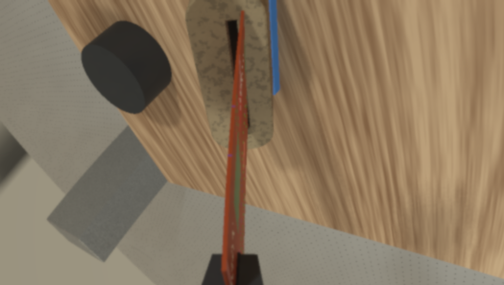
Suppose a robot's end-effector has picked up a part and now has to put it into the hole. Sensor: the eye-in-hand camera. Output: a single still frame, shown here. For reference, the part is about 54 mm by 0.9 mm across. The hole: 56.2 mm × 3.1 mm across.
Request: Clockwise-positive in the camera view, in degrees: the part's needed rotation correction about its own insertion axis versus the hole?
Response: -4°
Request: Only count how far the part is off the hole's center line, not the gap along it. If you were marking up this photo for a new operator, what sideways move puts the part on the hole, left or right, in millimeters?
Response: Left, 1.4 mm
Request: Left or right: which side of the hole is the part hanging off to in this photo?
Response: right
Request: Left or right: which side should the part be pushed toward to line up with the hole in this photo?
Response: left
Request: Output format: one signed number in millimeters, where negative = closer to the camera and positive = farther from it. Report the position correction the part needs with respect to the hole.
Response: 5.5
